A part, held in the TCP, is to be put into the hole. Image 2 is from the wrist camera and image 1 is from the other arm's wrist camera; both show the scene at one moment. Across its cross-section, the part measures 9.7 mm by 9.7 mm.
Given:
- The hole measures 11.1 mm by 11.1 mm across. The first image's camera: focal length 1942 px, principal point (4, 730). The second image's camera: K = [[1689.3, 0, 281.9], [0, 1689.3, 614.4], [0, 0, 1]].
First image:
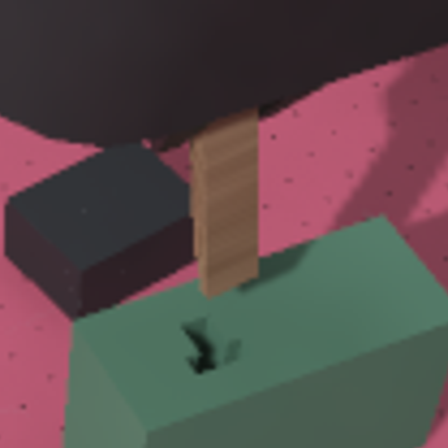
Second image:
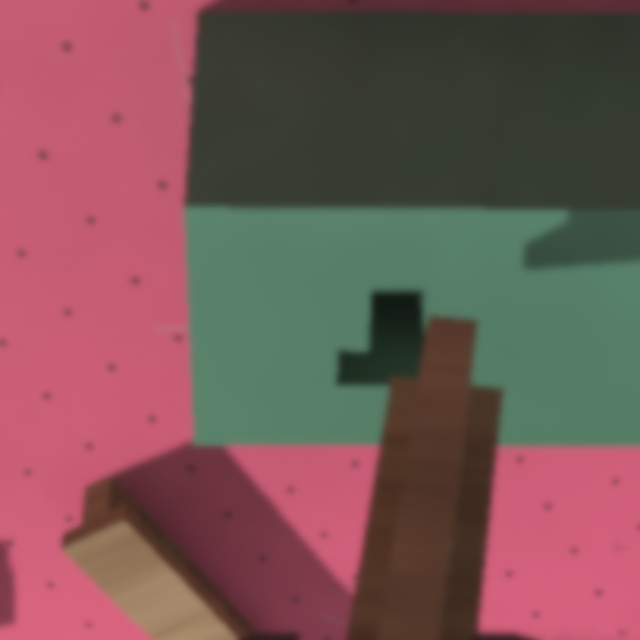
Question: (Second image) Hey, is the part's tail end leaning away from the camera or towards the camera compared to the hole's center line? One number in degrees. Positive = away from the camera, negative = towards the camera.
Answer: -1
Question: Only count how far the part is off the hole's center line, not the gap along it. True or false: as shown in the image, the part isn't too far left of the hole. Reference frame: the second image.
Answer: True
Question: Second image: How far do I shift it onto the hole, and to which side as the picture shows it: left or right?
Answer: 4.3 mm to the left
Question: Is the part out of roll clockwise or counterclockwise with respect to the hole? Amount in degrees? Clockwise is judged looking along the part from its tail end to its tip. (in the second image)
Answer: 0 deg
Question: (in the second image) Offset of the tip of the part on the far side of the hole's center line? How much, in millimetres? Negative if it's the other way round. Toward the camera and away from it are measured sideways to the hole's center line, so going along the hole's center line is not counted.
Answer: -5.2
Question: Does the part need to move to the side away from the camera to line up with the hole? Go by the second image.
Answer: Yes
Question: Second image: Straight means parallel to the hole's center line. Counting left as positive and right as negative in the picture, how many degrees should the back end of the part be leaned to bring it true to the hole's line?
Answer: -9°
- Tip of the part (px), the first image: (218, 268)
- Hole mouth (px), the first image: (209, 342)
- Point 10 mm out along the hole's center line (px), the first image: (216, 300)
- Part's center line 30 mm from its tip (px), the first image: (216, 135)
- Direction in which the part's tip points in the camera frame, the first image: [0.11, 0.48, 0.87]
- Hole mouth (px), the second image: (398, 339)
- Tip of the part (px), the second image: (449, 363)
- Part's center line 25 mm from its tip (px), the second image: (420, 570)
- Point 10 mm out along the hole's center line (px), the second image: (403, 410)
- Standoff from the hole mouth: 10.6 mm
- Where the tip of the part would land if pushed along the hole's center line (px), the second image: (441, 288)
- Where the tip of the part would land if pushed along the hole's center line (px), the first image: (211, 313)
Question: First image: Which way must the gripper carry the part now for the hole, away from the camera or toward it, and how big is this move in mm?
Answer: Toward the camera, 6.7 mm.
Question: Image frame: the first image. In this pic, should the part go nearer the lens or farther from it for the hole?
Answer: Nearer
